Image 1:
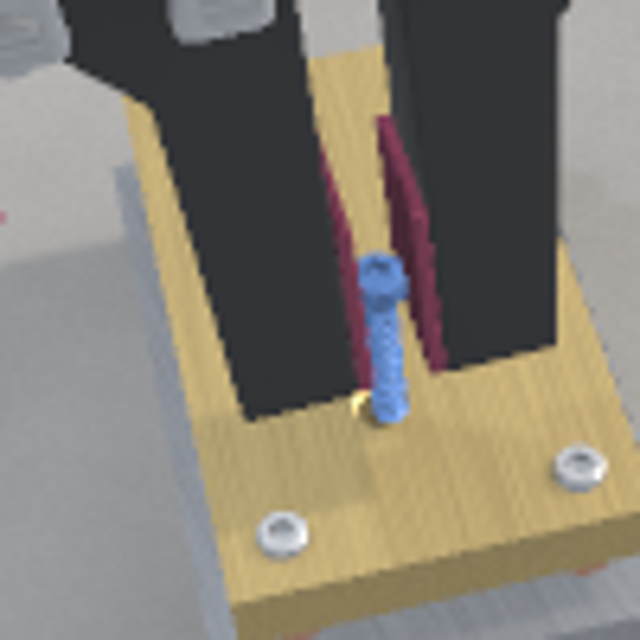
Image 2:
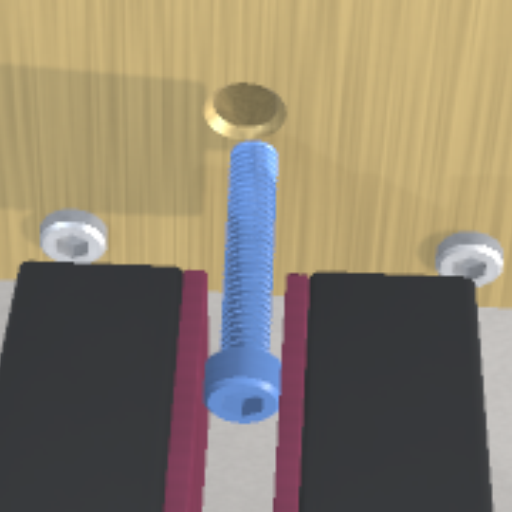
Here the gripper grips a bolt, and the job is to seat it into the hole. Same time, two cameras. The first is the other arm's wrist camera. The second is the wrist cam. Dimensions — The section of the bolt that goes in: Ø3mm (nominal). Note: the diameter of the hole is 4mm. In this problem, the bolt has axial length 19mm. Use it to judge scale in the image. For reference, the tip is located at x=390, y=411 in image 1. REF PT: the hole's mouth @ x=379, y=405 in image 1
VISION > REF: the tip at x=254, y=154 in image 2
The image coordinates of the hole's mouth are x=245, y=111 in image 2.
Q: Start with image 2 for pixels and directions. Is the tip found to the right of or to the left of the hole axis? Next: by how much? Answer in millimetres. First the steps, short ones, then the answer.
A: Tip at x=254, y=154, hole at x=245, y=111
Gap along the axis ≈ 1.5 mm
Pushed straight in, it lands at x=255, y=136
Its miss has a component of 11.8 px right
Scale that way ≈ 16.18 px/mm
Offset = 11.8 / 16.18 = 0.7 mm
So: 0.7 mm right
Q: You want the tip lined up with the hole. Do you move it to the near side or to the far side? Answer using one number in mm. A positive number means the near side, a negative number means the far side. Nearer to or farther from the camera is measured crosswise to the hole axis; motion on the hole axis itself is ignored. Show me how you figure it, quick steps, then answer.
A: Image 2: tip at x=254, y=154, hole at x=245, y=111
Image 1: tip at x=390, y=411, hole at x=379, y=405
Let g be the gap along the axis, d the offset away from image 2's camera, and s the offset to the right in image 2
s ≈ 0.7 mm
In image 2 it looks 2.5 mm out along the axis: 0.73 g + 0.68 d = 2.5
In image 1 it looks -0.6 mm out along the axis: 0.65 g - 0.76 d + 0.06 s = -0.6
Solving: g = 1.5 mm, d = 2.1 mm
So: +2.1
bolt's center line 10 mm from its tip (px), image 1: x=383, y=338
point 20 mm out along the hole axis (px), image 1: x=357, y=249
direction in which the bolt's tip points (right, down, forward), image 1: [0.01, 0.64, 0.77]
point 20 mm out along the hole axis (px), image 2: x=227, y=370
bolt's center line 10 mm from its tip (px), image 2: x=248, y=284
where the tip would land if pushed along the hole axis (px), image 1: x=392, y=422
